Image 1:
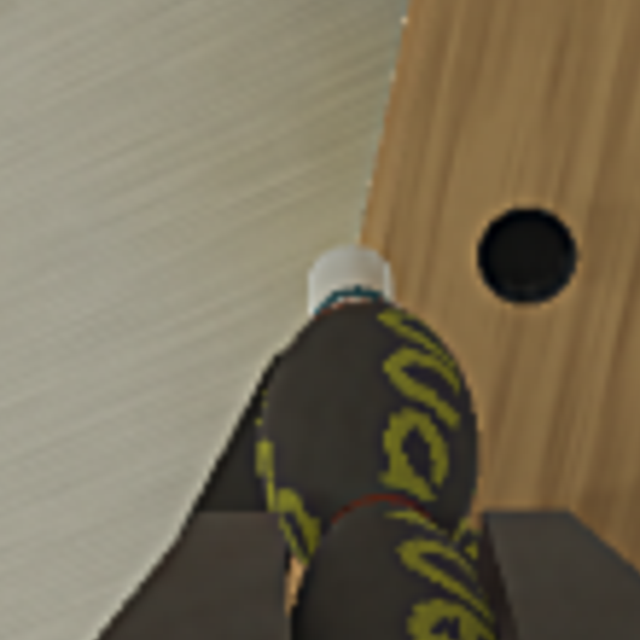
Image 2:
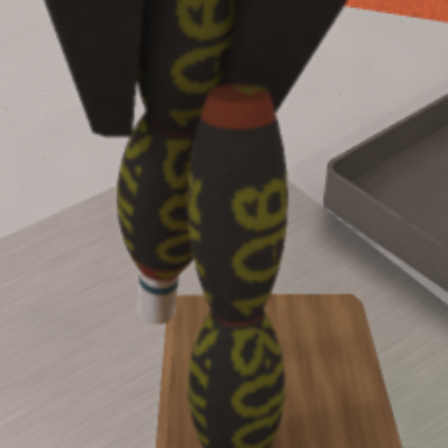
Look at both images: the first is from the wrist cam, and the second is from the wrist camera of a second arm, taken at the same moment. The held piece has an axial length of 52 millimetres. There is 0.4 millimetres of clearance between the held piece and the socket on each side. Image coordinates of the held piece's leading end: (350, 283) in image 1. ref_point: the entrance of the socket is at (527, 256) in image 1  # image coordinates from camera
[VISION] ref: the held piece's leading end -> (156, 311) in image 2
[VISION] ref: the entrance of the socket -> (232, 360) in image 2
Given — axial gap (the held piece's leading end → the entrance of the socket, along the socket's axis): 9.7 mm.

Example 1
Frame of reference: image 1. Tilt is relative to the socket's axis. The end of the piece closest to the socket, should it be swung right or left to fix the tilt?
It should be swung right.
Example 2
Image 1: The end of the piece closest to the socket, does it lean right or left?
It leans left.
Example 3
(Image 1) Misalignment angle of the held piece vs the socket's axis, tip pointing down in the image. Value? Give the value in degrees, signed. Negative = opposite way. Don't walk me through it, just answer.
-18
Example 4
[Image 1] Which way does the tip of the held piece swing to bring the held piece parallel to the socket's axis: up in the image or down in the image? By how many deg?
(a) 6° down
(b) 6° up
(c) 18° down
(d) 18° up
c
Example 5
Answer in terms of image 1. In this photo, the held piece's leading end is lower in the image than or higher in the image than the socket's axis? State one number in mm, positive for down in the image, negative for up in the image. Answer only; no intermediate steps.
0.5
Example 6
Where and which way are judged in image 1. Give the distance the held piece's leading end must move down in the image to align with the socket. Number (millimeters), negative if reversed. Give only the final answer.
-0.5
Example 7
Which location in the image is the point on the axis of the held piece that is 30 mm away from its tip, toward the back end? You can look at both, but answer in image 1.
(380, 554)
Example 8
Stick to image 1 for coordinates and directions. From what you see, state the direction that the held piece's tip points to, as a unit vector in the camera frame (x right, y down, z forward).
[-0.01, -0.52, 0.86]
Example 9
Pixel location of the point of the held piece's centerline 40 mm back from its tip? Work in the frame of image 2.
(182, 17)
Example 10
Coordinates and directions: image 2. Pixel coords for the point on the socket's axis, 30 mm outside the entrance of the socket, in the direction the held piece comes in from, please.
(233, 150)
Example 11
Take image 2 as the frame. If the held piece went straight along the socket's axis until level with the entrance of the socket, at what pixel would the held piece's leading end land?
(160, 371)
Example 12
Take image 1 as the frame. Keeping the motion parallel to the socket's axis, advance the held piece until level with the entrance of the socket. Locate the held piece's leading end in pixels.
(353, 263)
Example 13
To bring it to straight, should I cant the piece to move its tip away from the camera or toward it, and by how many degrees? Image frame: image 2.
Tip toward the camera, 17°
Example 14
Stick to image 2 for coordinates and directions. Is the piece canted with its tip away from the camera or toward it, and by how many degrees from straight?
Tip away from the camera, 17°
